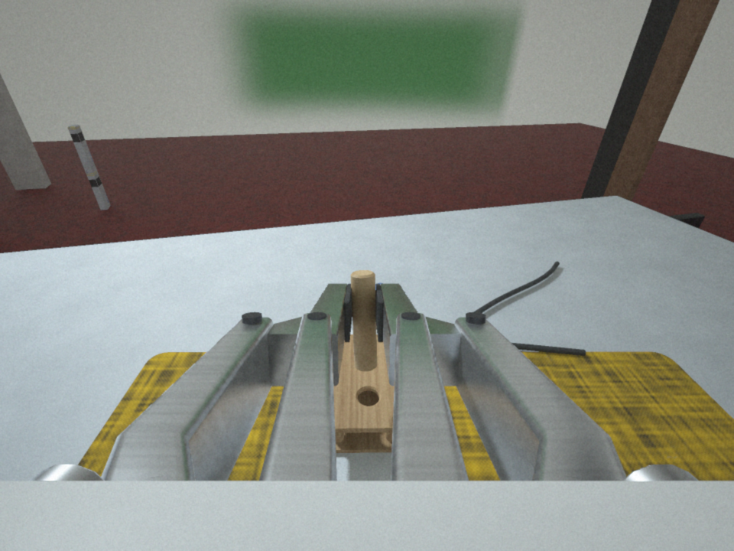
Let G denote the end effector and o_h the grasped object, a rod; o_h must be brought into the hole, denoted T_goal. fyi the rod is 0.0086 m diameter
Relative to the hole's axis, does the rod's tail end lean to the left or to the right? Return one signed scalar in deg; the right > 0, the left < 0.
-3

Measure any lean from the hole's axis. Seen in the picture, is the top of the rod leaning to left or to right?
left

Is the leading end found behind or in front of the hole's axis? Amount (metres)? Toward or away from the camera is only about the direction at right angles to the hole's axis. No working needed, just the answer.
Behind, 0.0002 m

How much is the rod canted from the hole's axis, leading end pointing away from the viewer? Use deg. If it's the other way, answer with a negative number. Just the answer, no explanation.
-16

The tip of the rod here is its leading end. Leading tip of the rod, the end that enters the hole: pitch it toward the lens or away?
Away

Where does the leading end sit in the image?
[365, 366]

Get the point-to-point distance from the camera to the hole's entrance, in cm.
15.0 cm

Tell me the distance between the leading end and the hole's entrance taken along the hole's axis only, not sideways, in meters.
0.0162 m

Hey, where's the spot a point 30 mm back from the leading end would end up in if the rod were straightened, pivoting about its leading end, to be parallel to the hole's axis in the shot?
[367, 301]

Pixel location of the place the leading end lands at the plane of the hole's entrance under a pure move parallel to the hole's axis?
[365, 395]
